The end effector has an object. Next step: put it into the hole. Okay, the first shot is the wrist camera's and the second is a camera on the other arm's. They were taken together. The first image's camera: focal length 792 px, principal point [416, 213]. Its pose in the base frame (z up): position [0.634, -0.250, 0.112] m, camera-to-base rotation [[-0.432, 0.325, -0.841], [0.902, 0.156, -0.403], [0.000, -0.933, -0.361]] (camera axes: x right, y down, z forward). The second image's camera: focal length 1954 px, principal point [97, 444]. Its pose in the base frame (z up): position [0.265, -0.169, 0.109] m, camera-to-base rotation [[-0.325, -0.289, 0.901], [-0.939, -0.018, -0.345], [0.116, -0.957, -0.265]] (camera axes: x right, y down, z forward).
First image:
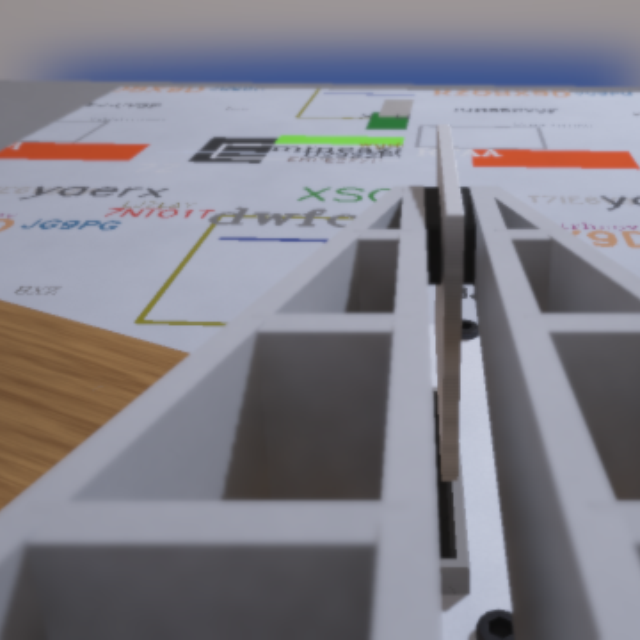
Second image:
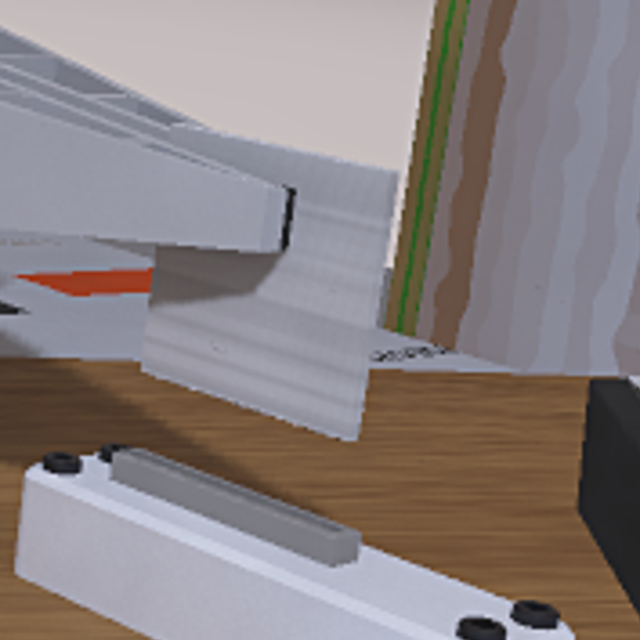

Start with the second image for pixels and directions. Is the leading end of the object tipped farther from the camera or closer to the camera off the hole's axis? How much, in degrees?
0 deg
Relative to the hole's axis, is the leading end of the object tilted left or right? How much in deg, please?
0 deg
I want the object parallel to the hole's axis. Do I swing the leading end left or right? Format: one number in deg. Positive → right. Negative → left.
0
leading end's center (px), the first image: [444, 394]
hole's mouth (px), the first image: [443, 462]
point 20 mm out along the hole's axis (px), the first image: [444, 361]
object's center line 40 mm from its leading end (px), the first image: [448, 163]
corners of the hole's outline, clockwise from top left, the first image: [433, 390], [446, 390], [457, 559], [439, 559]
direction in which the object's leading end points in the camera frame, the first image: [0.00, 0.93, 0.36]
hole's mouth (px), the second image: [232, 489]
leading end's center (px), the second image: [243, 404]
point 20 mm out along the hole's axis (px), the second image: [249, 365]
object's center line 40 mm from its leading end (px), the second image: [280, 146]
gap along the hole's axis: 14 mm
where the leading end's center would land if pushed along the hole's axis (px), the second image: [232, 489]
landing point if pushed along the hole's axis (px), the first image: [443, 462]
